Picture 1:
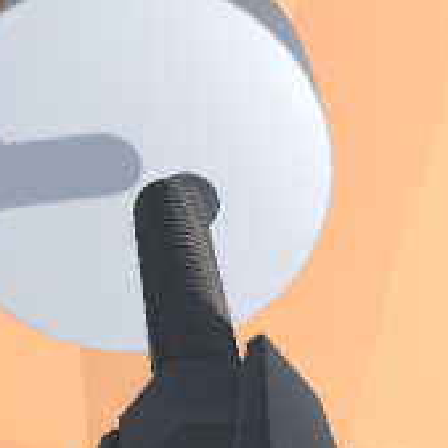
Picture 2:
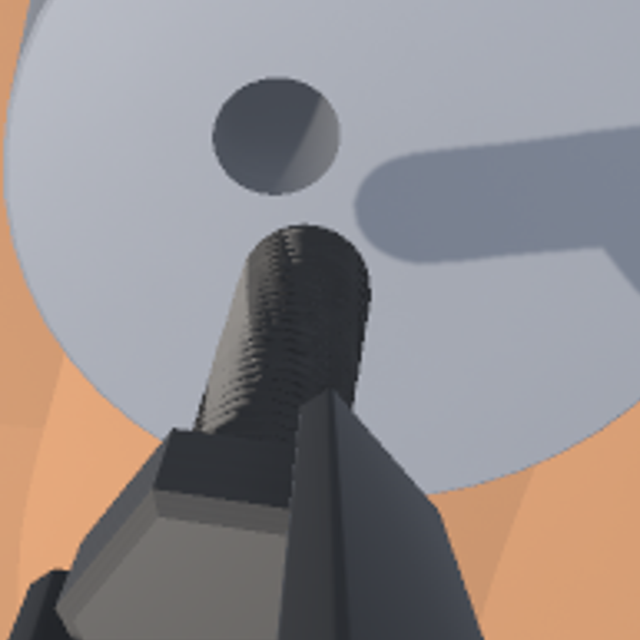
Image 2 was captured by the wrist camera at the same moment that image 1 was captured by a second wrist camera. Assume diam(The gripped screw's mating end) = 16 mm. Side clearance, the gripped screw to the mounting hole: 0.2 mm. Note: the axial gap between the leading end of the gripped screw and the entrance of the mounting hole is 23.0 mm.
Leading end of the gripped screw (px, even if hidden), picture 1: (168, 207)
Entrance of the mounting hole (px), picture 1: (185, 204)
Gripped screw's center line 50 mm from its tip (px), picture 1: (192, 345)
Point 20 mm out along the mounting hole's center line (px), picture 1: (183, 238)
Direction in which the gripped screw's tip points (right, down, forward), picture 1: [-0.12, -0.61, 0.78]
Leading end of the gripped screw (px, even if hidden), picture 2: (306, 283)
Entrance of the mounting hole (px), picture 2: (276, 137)
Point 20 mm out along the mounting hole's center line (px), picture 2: (281, 206)
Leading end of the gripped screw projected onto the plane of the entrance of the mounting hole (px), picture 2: (299, 199)
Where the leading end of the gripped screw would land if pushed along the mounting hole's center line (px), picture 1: (172, 170)

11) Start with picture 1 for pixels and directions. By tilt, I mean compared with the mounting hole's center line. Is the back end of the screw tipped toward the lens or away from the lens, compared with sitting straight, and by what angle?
Away from the lens, 7°

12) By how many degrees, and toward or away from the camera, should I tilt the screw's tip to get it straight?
7 degrees, away from the camera.

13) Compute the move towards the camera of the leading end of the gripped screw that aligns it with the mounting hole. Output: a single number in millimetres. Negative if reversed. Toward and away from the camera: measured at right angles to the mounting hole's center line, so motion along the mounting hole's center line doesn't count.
-8.5

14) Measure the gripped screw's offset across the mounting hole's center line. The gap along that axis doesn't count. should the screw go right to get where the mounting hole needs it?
yes

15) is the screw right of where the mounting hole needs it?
no

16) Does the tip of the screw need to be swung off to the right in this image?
Yes.

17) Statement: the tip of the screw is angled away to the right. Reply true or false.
false

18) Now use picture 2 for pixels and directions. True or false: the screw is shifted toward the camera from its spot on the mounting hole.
False

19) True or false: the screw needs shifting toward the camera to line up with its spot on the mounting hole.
True
